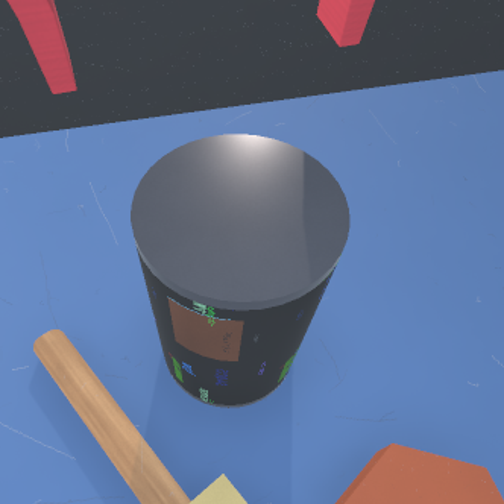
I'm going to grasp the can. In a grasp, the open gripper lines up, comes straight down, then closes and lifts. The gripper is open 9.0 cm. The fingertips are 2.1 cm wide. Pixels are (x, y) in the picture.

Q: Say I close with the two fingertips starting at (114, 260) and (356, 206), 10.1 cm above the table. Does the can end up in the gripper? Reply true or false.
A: true
